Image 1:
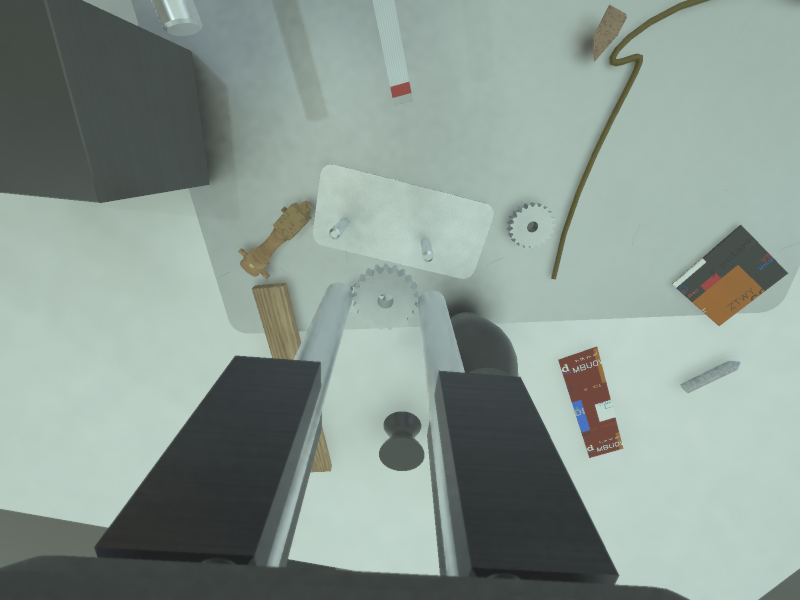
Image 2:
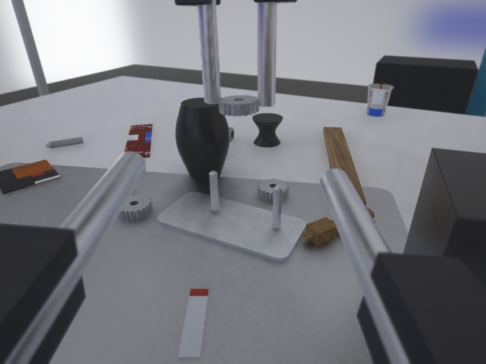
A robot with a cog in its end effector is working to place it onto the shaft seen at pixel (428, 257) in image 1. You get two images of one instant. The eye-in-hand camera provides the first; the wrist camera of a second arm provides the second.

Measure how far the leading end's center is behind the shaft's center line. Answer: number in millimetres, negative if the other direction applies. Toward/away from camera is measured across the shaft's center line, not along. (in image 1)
+2.2

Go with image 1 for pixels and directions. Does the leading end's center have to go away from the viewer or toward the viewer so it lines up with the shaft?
toward

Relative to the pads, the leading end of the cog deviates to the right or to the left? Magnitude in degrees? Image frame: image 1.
0°

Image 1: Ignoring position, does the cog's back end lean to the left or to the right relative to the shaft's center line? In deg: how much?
right, 2°
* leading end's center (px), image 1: (385, 293)
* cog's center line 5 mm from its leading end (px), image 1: (385, 298)
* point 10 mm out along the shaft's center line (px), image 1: (429, 262)
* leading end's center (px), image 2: (239, 110)
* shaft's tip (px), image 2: (213, 171)
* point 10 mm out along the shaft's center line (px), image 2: (212, 160)
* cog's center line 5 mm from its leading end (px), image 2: (238, 104)
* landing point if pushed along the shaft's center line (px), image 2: (240, 172)
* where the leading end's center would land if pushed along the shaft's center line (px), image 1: (390, 261)
